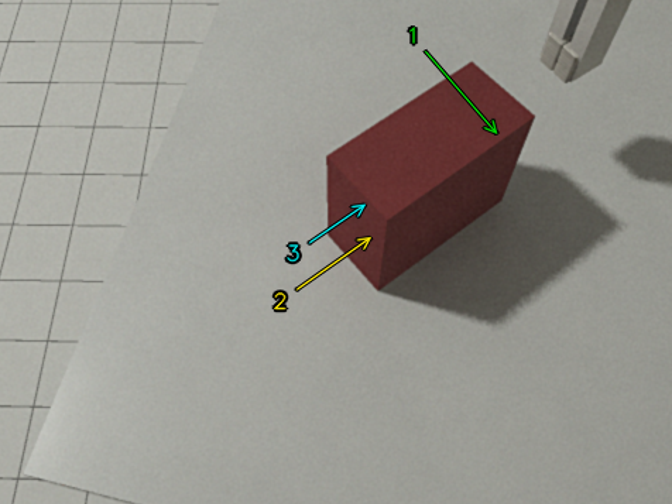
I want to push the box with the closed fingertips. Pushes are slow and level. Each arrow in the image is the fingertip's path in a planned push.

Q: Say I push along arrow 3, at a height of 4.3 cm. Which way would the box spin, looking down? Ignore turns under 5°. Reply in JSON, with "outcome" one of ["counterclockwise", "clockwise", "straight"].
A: {"outcome": "straight"}
